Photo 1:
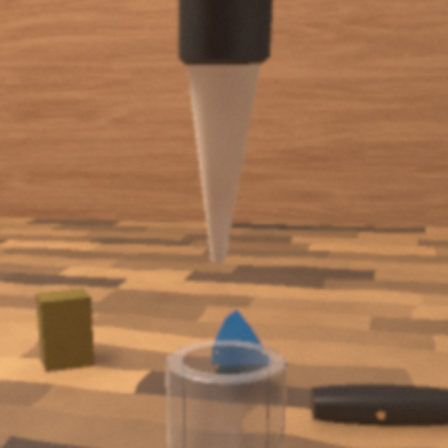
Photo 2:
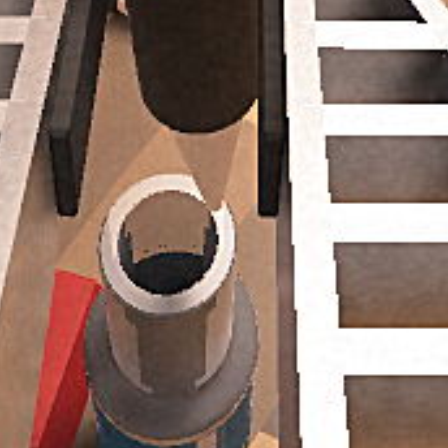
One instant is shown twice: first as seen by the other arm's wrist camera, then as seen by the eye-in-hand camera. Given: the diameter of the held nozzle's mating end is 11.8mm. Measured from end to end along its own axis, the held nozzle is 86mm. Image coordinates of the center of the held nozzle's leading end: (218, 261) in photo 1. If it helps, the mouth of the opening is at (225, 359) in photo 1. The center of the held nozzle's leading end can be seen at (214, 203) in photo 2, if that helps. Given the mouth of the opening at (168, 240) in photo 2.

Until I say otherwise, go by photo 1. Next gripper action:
Tilt the held nozzle's upper end 3° away from the camera, pivoting on its leading end. Move the held nozzle 1.5 mm right and 6.9 mm toward the camera. Then slide it straight in.
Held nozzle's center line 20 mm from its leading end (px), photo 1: (221, 145)
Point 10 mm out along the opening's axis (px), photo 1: (226, 304)
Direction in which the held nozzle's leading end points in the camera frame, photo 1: [0.02, 0.93, 0.37]
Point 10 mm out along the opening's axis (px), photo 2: (166, 211)
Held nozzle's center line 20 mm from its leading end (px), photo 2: (207, 132)
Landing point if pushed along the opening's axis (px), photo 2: (213, 251)
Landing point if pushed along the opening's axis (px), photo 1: (217, 346)
